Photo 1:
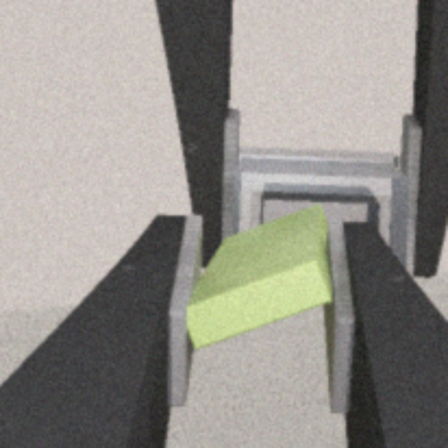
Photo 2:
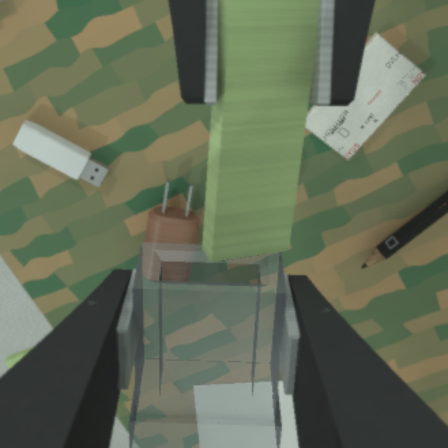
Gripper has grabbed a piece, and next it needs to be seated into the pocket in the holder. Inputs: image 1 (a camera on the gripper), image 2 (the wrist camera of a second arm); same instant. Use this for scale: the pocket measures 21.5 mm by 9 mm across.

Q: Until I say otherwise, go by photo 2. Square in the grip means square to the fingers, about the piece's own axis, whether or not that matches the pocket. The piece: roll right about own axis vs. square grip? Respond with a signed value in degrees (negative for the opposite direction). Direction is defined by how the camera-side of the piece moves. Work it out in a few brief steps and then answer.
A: Across its leading end, its midline runs from (206, 256) to (282, 245)
Square in the fingers, that would run from (203, 248) to (287, 253)
So it's rolled about 23° right
So: +23

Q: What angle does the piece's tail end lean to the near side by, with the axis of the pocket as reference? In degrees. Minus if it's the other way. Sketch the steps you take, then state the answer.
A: If it were straight, the piece would be seen about 60° from end-on
It's seen about 60° from end-on
Its tail end leans 60 - 60 = 0°
So: 0

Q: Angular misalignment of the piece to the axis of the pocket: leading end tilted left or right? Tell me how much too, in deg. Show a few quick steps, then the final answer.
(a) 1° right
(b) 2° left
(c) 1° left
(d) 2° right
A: Leading end at (245, 250)
50 mm back along its center line: (270, 10)
If it were straight, that would be at (259, 10)
The difference has a component of 10.3 px right
At about 5.59 px/mm, that's 10.3 / 5.59 = 1.8 mm
Its tail end leans asin(1.8 / 50) = 2° that way, so its leading end points left
So: b

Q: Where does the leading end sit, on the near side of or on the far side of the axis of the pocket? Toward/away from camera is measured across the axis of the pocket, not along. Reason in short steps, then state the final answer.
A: Leading end at (245, 250), pocket at (210, 266)
Gap along the axis ≈ 3.6 mm
Pushed straight in, it lands at (244, 265)
Its miss has a component of 2.8 px to the far side
Scale that way ≈ 2.44 px/mm
Offset = 2.8 / 2.44 = 1.1 mm
So: Far side

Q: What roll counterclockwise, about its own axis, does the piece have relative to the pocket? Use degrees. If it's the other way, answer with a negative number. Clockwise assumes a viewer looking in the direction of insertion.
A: +23

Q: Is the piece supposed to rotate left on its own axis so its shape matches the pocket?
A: Yes
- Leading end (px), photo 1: (278, 234)
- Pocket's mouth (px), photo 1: (319, 228)
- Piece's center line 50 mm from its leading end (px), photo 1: (260, 288)
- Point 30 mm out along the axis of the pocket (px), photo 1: (325, 255)
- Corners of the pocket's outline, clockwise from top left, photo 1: (260, 200), (381, 205), (378, 255), (258, 250)
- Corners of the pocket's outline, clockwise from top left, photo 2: (161, 254), (259, 257), (261, 279), (158, 276)
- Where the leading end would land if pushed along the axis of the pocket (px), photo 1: (278, 231)
